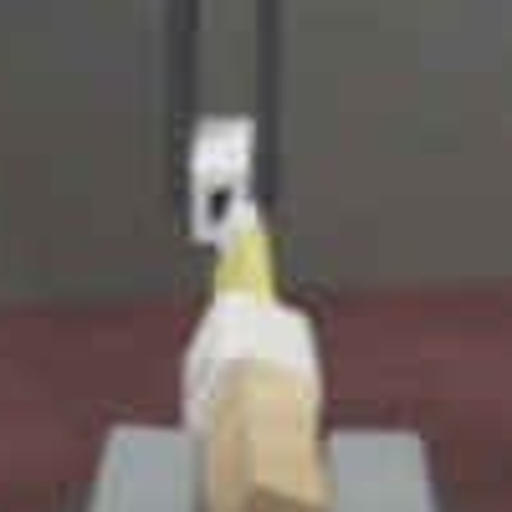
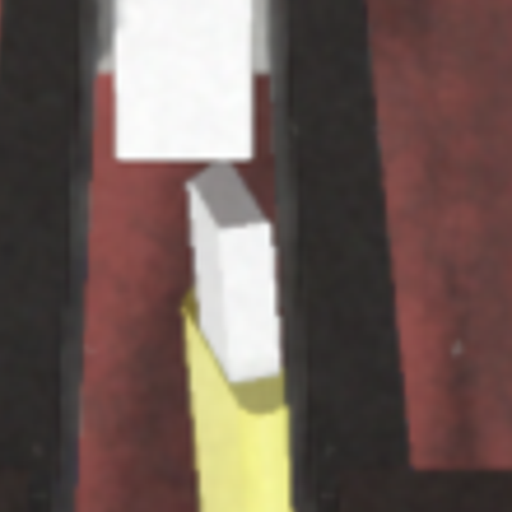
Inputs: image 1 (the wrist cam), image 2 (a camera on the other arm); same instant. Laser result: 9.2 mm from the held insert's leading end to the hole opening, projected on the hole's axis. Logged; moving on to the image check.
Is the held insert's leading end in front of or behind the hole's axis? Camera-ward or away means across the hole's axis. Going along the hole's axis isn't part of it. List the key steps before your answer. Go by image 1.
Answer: Image 1: tip at (235, 218), hole at (219, 206)
Image 2: tip at (225, 197), hole at (183, 84)
Let g be the gap along the axis, d the offset away from image 1's camera, and s the offset to the right in image 1
s ≈ 2.8 mm
In image 1 it looks 1.7 mm out along the axis: 0.37 g + 0.93 d - 0.02 s = 1.7
In image 2 it looks 7.3 mm out along the axis: 0.68 g - 0.73 d - 0.06 s = 7.3
Solving: g = 9.1 mm, d = -1.7 mm
Answer: In front

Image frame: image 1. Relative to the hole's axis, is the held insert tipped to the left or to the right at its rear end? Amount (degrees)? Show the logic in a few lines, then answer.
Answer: Tip at (235, 218)
50 mm back along its center line: (248, 362)
If it were straight, that would be at (224, 362)
The difference has a component of 23.8 px to the right
At about 7.74 px/mm, that's 23.8 / 7.74 = 3.1 mm
Its rear end leans asin(3.1 / 50) = 4° that way, so its tip points to the left
Answer: Right, 4 degrees

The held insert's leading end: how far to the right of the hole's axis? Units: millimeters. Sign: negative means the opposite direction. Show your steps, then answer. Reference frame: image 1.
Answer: Tip at (235, 218), hole at (219, 206)
Gap along the axis ≈ 9.2 mm
Pushed straight in, it lands at (237, 198)
Its miss has a component of 16.6 px to the right
Scale that way ≈ 5.92 px/mm
Offset = 16.6 / 5.92 = 2.8 mm
Answer: 2.8

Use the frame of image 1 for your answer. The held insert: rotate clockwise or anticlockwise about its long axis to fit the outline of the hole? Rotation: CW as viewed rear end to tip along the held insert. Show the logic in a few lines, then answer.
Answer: Across its tip, its midline runs from (226, 214) to (245, 222)
Matched to the hole, that would run from (225, 218) to (246, 218)
So it's rolled about 25° clockwise
Answer: Anticlockwise

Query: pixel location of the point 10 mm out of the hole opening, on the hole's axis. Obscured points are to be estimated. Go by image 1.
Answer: (217, 228)

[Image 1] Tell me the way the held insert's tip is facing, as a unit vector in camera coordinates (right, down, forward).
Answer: [-0.05, -0.33, 0.94]

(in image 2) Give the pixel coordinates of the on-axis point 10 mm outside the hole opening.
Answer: (183, 188)

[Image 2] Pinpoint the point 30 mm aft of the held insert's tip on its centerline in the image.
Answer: (247, 481)

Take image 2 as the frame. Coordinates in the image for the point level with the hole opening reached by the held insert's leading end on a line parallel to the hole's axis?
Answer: (226, 101)

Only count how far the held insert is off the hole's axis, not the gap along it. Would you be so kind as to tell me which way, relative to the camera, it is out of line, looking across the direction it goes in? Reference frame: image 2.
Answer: Toward the camera

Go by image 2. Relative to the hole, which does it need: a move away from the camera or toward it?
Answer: away

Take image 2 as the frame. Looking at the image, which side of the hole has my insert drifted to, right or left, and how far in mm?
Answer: Right, 2.9 mm

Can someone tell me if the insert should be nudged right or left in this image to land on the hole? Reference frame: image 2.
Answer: It should be nudged left.
